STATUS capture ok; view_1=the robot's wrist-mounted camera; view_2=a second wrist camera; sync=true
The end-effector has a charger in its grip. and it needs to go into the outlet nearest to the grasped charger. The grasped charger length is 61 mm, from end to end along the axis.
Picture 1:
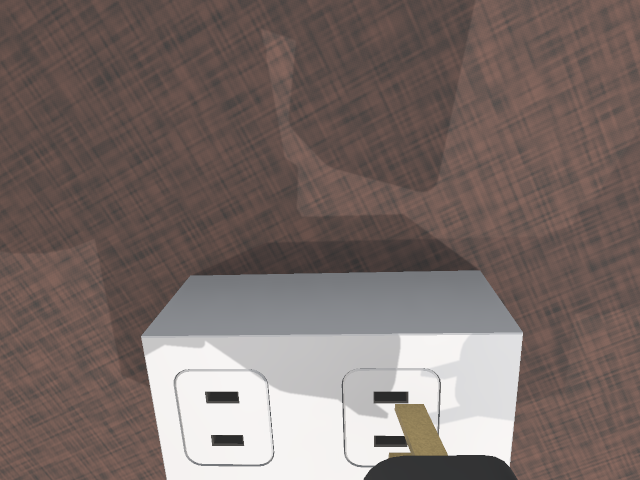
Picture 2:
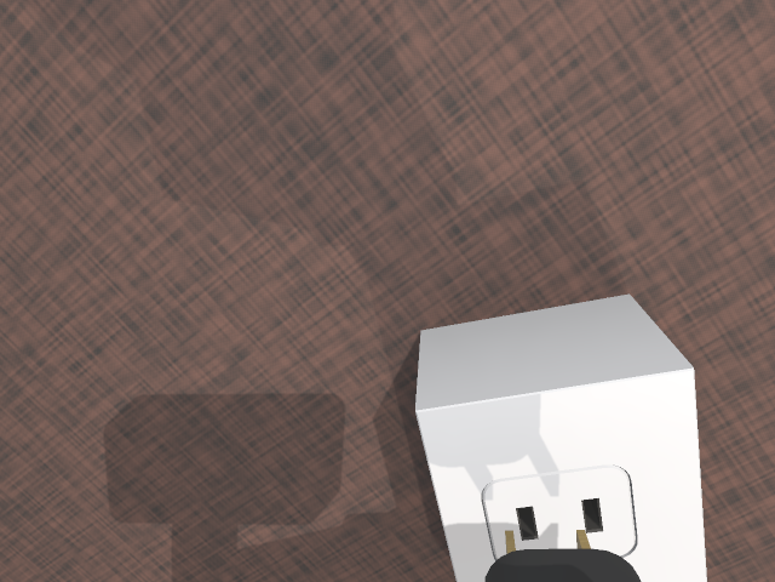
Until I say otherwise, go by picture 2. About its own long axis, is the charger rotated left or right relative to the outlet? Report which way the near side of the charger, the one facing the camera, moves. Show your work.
Across its tip, its midline runs from (505, 544) to (584, 544)
Matched to the outlet, that would run from (506, 548) to (584, 540)
So it's rolled about 6° right
Answer: right

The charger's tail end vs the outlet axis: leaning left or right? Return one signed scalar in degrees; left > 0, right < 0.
0

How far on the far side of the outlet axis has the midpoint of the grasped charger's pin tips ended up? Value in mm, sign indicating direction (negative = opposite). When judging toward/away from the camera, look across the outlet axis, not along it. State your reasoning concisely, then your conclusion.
Picture 2: tip at (545, 544), outlet at (559, 519)
Picture 1: tip at (405, 430), outlet at (390, 419)
Let g be the gap along the axis, d the offset away from picture 2's camera, and s the offset to the right in picture 2
s ≈ -3.8 mm
In picture 2 it looks 3.6 mm out along the axis: 0.67 g + 0.74 d + 0.02 s = 3.6
In picture 1 it looks 2.8 mm across the axis (right is positive): -1.0 d - 0.04 s = 2.8
Solving: g = 8.4 mm, d = -2.6 mm
Answer: -2.6

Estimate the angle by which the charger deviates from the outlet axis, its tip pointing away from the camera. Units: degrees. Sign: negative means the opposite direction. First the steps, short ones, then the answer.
If it were straight, the charger would be seen about 44° from end-on
It's seen about 36° from end-on
Its tail end leans 44 - 36 = 8° toward the camera, so its tip points away from the camera
Answer: +8
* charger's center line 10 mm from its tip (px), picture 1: (418, 463)
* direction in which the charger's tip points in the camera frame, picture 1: [-0.09, -0.29, 0.95]
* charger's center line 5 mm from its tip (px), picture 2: (548, 562)
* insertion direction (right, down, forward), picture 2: [0.08, -0.35, 0.93]
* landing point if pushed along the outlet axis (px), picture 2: (537, 512)
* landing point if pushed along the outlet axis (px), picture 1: (401, 406)

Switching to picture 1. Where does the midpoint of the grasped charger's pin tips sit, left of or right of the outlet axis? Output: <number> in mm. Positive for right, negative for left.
+2.9
